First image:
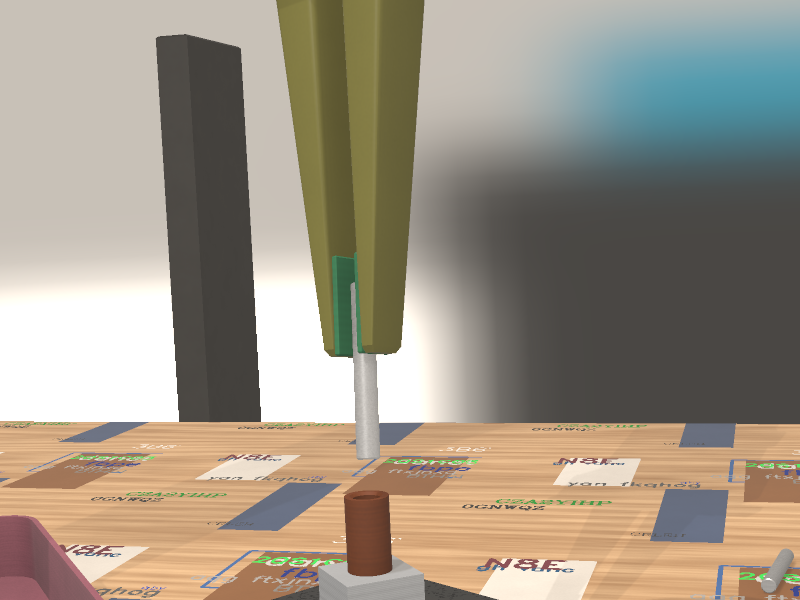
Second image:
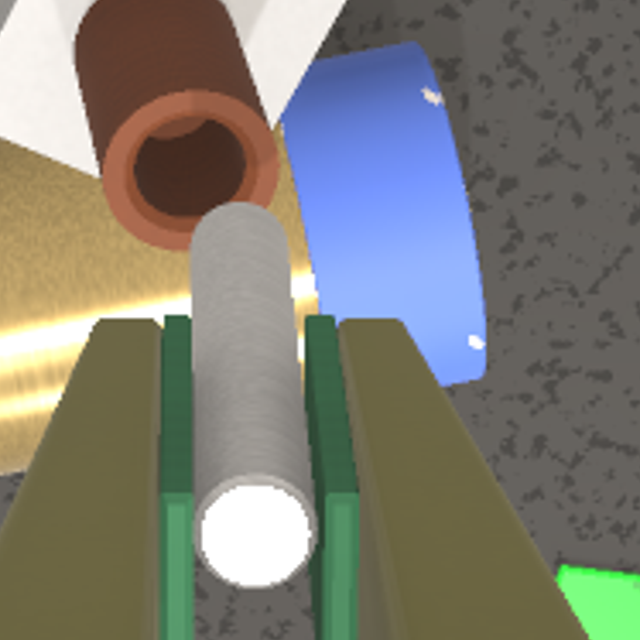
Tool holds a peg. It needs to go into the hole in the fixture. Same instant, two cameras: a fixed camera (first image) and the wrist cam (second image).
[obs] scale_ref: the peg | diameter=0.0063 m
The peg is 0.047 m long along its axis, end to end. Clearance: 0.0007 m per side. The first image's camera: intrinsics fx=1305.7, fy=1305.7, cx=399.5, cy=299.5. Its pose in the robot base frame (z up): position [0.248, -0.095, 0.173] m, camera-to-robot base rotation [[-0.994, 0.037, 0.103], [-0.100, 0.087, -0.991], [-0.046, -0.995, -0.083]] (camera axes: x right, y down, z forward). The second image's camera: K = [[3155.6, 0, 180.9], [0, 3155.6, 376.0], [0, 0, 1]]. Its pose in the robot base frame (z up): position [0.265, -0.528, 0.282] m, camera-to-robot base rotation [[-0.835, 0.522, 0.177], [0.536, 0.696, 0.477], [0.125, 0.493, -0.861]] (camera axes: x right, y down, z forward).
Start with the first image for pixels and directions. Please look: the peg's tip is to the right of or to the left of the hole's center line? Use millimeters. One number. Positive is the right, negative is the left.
+1

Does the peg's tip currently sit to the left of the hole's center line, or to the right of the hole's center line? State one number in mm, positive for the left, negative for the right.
-1

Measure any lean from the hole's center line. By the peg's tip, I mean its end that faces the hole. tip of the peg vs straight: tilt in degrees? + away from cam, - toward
-12°

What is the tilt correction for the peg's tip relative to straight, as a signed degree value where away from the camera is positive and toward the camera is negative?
+12°

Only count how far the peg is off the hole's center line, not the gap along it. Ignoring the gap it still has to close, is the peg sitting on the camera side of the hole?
Yes
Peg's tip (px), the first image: [368, 459]
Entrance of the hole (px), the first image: [366, 495]
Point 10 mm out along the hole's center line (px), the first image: [364, 458]
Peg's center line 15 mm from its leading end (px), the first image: [366, 402]
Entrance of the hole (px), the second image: [191, 172]
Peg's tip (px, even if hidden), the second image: [239, 246]
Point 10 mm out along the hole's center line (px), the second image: [211, 240]
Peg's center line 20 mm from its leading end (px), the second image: [245, 351]
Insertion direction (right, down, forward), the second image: [-0.13, -0.49, 0.86]
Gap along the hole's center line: 10 mm
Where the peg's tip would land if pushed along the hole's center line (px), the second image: [218, 178]
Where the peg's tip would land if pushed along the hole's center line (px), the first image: [370, 496]

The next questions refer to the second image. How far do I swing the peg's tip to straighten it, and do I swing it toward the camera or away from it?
11°, toward the camera

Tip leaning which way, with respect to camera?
Away from the camera.
